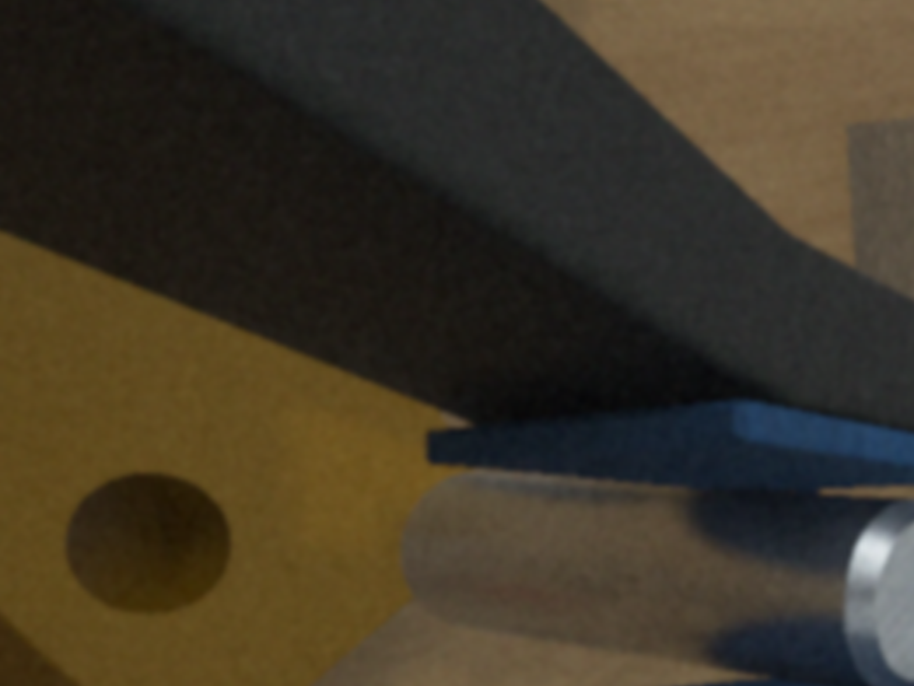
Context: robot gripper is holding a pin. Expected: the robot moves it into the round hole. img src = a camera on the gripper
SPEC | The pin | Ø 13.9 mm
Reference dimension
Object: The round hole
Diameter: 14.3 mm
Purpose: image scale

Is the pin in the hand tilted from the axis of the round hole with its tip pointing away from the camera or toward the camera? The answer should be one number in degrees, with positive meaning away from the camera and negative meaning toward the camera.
3.1

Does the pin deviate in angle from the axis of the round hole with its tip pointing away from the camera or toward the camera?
away

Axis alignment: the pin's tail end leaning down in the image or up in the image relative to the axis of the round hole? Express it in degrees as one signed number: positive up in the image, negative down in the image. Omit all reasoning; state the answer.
-0.4

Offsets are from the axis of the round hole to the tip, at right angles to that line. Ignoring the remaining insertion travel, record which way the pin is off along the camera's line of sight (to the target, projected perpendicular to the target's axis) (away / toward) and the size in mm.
Away, 3.0 mm

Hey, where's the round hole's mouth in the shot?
[153, 543]

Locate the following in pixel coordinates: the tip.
[470, 550]

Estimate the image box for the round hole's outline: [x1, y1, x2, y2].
[64, 472, 231, 614]

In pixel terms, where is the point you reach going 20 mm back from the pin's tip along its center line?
[630, 567]

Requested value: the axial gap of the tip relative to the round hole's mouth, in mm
41.5

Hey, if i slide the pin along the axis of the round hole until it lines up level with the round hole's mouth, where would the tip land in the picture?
[190, 522]

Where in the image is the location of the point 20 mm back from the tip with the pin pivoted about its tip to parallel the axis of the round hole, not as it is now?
[641, 567]
